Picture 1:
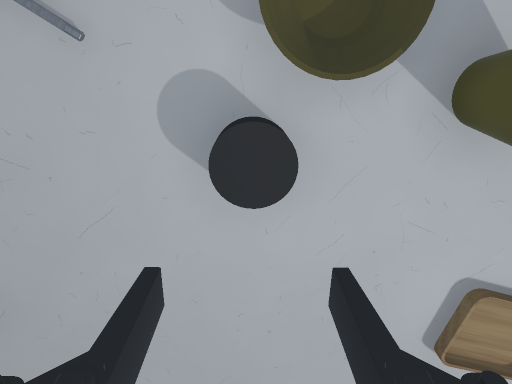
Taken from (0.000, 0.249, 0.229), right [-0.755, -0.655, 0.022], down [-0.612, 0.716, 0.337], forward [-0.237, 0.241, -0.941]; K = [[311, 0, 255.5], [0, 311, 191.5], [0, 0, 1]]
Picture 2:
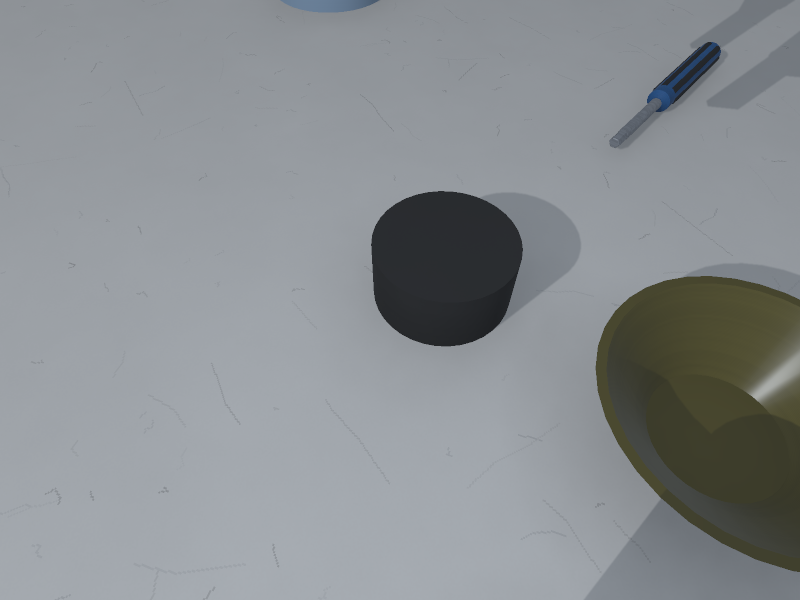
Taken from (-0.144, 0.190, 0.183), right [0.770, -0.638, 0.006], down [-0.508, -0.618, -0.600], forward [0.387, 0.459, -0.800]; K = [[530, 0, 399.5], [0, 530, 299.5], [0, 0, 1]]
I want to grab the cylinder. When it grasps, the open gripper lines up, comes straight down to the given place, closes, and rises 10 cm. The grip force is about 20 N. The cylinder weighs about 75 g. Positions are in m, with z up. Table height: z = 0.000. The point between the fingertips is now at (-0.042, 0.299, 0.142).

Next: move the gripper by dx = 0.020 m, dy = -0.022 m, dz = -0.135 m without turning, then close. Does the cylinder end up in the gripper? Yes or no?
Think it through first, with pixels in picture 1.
Open fingertips: (206, 133) and (285, 134)
Their height above the table: 0.007 m
Way in: a finger hits the cylinder at (289, 151).
Answer: No

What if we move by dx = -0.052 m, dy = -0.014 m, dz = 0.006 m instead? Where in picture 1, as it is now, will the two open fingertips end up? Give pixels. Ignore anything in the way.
(307, 354) and (468, 353)

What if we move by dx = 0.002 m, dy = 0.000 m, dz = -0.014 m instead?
(167, 259) and (316, 260)
